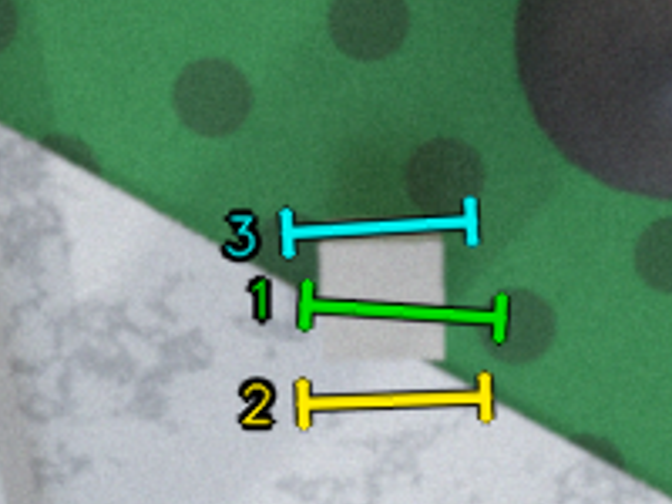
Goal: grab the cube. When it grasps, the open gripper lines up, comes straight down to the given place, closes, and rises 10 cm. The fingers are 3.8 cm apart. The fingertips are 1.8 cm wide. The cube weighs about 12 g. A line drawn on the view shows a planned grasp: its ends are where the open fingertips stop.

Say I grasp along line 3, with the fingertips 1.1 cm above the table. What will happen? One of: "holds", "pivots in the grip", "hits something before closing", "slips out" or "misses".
holds
